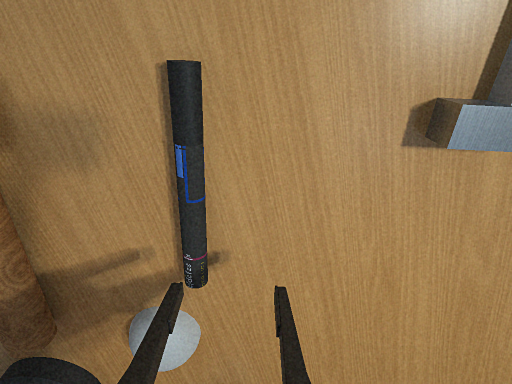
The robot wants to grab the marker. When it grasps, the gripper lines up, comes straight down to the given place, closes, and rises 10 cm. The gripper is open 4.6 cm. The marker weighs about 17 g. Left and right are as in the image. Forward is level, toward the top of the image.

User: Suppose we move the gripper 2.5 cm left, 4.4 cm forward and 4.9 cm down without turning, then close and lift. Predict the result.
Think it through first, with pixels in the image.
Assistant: Open fingertips: (151, 170) and (229, 173)
Their height above the table: 0.3 cm
Way in: clear.
The fingers overlap it by 1.3 cm from their tips.
Width at the pads: 1.5 cm
Once gripped, the pads press on it head-on.
Weight: about 17 g
Center of mass: (191, 190), 1.0 cm horizontally from the middle of where it's gripped
The pads can hold that.
Answer: It's held firmly, and lifts cleanly.
